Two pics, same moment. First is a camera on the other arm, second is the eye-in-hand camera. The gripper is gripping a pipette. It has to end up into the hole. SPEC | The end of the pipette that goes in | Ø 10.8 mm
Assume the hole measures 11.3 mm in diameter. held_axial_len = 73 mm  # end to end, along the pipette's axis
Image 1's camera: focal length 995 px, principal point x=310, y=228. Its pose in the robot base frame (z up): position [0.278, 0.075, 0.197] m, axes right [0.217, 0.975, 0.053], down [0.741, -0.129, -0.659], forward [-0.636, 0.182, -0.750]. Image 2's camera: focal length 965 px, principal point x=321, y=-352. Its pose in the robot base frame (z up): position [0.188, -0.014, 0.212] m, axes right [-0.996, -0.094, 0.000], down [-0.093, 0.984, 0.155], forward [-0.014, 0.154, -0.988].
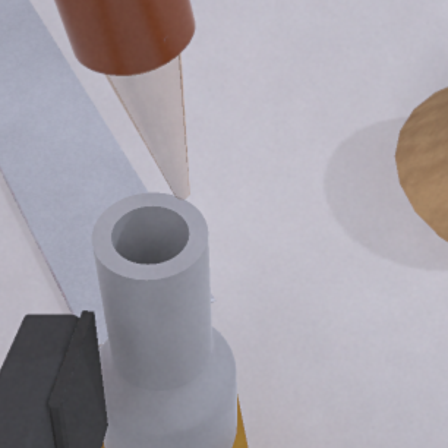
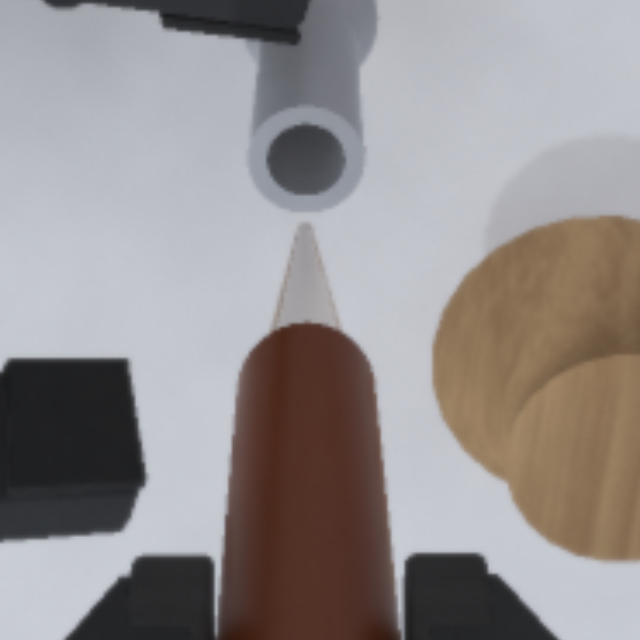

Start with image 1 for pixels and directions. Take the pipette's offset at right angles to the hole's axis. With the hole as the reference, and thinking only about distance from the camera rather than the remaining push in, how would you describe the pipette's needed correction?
Closer to the camera

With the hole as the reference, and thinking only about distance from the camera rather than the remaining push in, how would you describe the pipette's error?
Further from the camera than the target

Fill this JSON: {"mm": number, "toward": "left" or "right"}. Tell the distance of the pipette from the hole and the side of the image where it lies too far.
{"mm": 5.0, "toward": "right"}

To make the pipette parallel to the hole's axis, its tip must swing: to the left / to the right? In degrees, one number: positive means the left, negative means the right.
9

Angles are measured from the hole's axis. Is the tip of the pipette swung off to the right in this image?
Yes.
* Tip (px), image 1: x=182, y=194
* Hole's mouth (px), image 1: x=150, y=234
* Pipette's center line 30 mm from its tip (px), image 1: x=131, y=25
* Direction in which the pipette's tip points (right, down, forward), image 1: [0.10, 0.64, 0.76]
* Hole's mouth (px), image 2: x=306, y=160
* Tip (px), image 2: x=304, y=229
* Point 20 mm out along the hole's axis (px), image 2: x=303, y=270
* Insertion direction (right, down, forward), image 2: [0.00, -0.16, 0.99]
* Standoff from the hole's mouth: 7.3 mm
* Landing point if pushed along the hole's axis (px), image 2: x=305, y=192
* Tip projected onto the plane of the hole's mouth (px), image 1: x=184, y=228

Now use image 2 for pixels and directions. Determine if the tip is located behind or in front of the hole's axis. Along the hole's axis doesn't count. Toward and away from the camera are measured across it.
Behind
